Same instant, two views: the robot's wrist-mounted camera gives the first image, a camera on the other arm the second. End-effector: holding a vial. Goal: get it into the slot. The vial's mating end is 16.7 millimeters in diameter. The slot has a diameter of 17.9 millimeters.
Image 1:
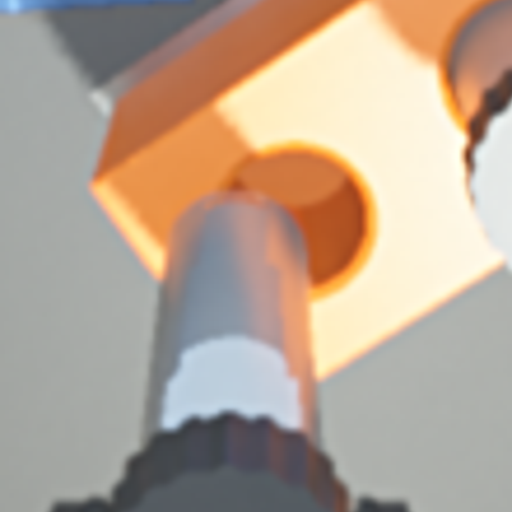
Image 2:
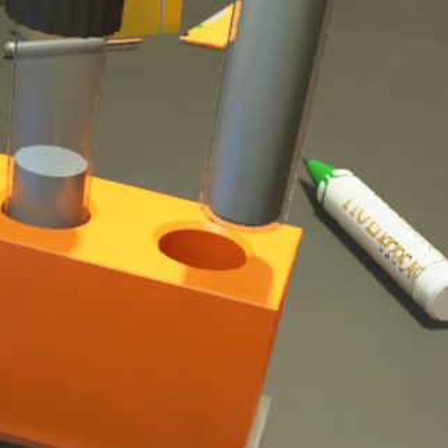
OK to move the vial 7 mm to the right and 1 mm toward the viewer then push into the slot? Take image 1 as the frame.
Yes. It's already straight, so go ahead.
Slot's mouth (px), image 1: (294, 223)
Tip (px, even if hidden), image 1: (235, 257)
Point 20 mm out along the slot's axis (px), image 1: (296, 274)
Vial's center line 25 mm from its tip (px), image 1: (233, 327)
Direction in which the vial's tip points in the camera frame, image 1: [-0.01, -0.41, 0.91]
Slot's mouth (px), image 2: (203, 244)
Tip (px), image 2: (241, 215)
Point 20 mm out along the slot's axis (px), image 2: (221, 149)
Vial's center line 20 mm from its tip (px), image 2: (262, 113)
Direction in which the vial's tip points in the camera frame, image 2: [-0.15, 0.80, 0.58]
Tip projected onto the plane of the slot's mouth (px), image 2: (232, 259)
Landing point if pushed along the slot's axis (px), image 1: (236, 233)
